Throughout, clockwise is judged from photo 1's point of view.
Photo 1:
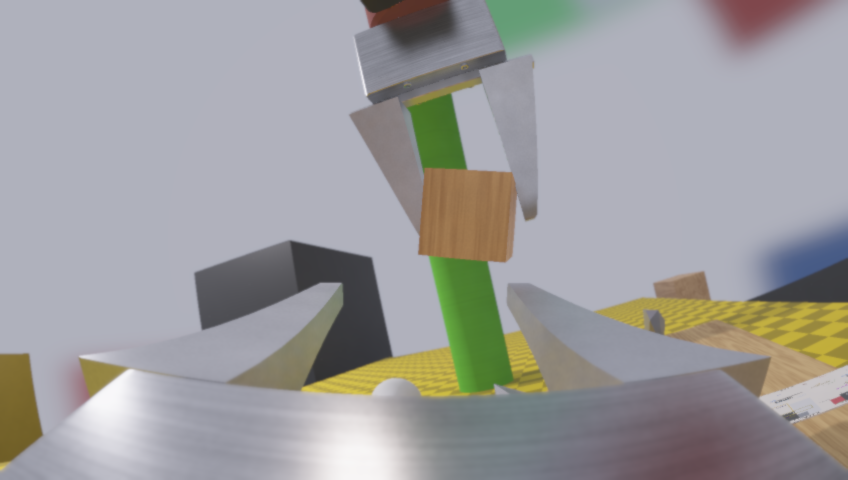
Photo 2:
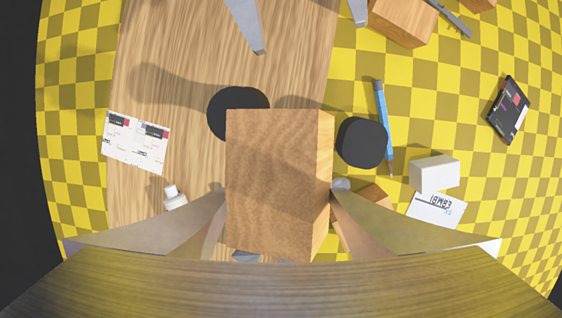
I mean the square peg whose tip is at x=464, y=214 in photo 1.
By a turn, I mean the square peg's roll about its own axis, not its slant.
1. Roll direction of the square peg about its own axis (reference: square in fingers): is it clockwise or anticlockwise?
Clockwise

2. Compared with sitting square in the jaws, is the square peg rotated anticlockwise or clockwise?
Clockwise
